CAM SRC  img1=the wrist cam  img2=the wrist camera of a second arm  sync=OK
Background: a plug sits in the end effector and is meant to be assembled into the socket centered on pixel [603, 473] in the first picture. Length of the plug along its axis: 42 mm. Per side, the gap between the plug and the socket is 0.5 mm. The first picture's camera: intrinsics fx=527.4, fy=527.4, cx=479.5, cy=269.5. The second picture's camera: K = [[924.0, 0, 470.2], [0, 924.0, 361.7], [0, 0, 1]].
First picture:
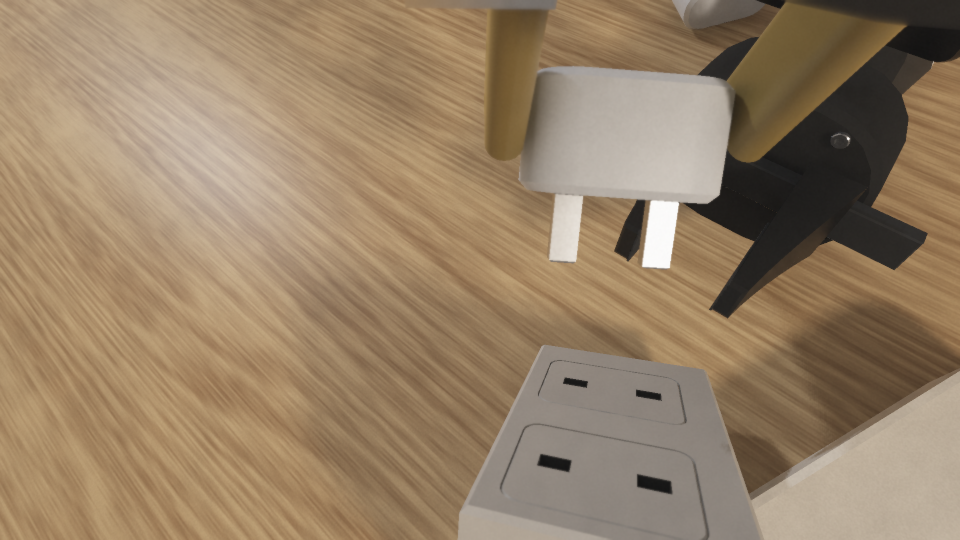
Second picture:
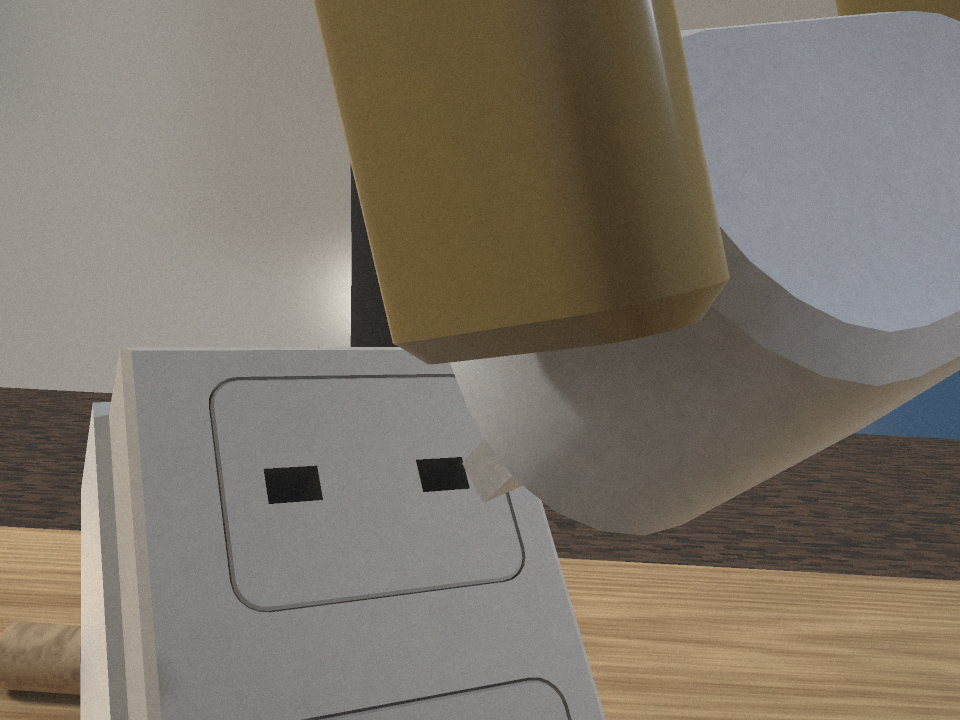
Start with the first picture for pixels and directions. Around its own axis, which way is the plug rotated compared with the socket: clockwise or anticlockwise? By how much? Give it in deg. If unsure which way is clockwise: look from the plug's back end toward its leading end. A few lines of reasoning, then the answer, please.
Across its leading end, its midline runs from (547, 260) to (665, 268)
Matched to the socket, that would run from (547, 257) to (669, 271)
So it's rolled about 17° anticlockwise
So: 17° anticlockwise

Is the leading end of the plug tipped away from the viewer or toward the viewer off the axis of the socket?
Toward

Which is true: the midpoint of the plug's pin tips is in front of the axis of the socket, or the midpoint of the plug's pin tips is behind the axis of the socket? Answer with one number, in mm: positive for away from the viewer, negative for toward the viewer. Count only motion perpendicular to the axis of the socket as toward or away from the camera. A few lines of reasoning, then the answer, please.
The first picture: leading end at (607, 264), socket at (603, 473)
The second picture: leading end at (586, 436), socket at (371, 479)
Let g be the gap along the axis, d the offset away from the first picture's camera, and s the offset to the right in the first picture
s ≈ -4.8 mm
In the first picture it looks 46.2 mm out along the axis: 0.85 g + 0.53 d + 0.01 s = 46.2
In the second picture it looks 15.2 mm out along the axis: 0.5 g - 0.63 d - 0.59 s = 15.2
Solving: g = 44.6 mm, d = 15.8 mm
So: 15.8

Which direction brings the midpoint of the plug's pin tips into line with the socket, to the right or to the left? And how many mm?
4.8 mm right
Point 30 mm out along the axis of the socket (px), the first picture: (619, 347)
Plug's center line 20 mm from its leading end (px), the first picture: (617, 179)
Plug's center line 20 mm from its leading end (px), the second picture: (708, 328)
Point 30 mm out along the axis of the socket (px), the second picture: (449, 369)
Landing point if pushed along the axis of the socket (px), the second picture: (428, 587)
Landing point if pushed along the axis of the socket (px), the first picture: (587, 433)
